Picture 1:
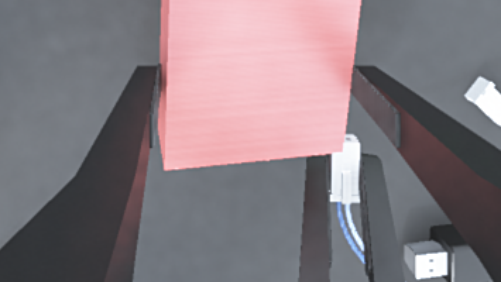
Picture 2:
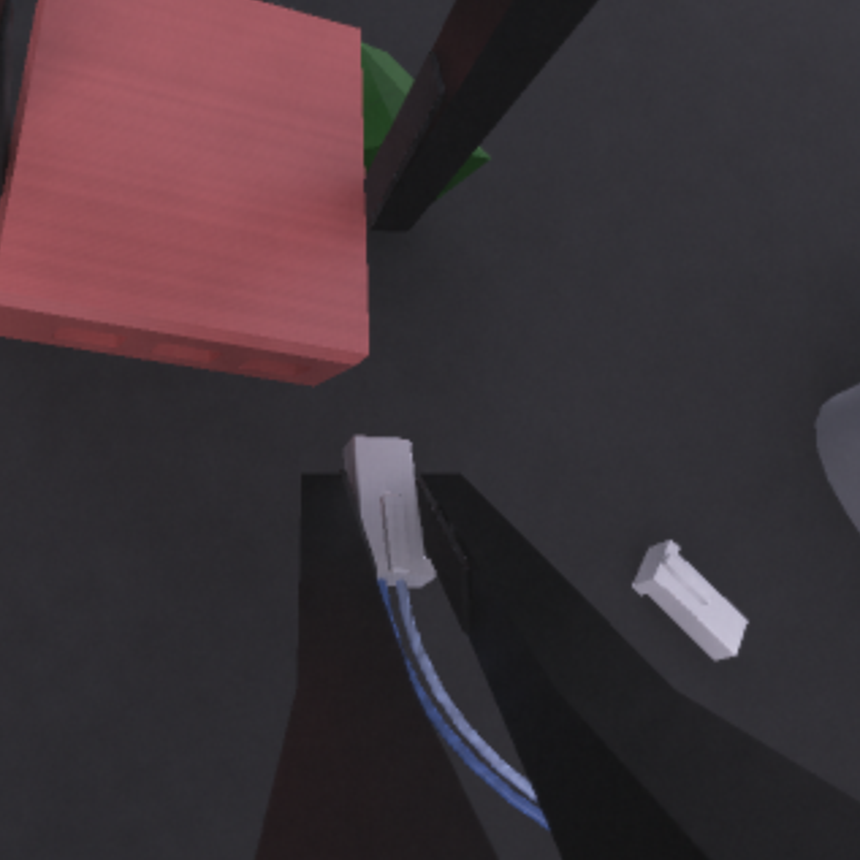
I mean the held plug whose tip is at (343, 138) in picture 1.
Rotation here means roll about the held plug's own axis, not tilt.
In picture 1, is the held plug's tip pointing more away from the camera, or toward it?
Toward
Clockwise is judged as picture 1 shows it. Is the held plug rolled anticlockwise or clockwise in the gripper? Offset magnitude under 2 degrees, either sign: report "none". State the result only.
Anticlockwise
